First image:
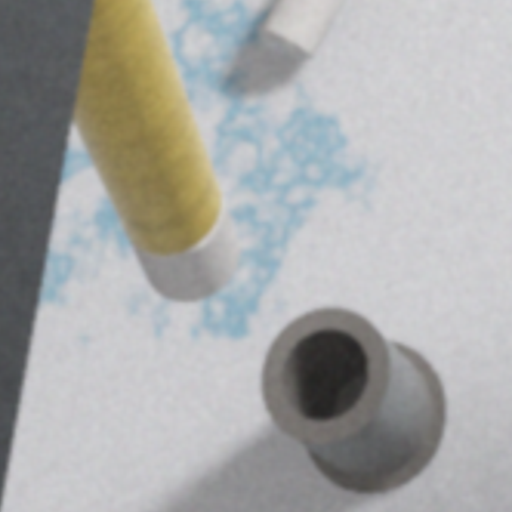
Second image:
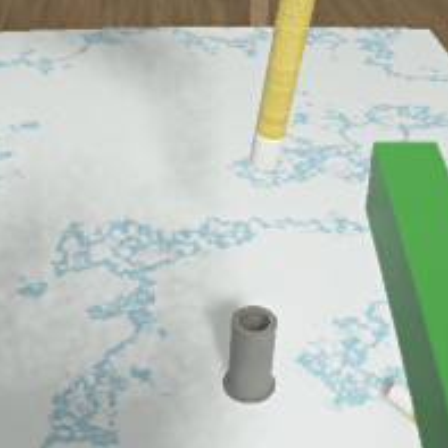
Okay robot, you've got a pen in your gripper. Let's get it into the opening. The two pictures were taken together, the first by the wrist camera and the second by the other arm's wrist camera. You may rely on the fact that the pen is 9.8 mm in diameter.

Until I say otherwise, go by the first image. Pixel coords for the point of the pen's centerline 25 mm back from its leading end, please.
(152, 161)

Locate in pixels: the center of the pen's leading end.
(193, 259)

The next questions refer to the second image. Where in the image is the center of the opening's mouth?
(254, 320)

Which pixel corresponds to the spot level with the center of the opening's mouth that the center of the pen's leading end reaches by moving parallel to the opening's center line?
(251, 322)

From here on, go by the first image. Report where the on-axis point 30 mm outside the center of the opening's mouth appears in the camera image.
(273, 331)

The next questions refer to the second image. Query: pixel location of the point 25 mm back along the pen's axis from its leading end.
(276, 102)

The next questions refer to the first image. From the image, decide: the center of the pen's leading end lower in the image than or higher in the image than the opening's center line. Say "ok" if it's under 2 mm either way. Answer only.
ok

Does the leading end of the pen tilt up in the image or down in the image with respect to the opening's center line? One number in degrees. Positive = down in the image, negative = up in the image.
8

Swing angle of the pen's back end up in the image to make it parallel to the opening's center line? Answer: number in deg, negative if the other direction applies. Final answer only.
-8

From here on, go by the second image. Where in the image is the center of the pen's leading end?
(263, 163)

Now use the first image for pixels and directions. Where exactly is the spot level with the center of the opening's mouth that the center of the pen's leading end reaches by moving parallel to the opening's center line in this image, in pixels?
(334, 378)

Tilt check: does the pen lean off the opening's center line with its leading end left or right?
left

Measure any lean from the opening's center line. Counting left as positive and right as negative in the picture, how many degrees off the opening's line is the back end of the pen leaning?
-5°

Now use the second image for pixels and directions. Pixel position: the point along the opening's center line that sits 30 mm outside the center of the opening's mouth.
(259, 259)

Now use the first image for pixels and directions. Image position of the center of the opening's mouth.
(325, 374)

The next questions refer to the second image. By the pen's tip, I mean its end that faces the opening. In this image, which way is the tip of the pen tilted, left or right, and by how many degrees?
Left, 6 degrees
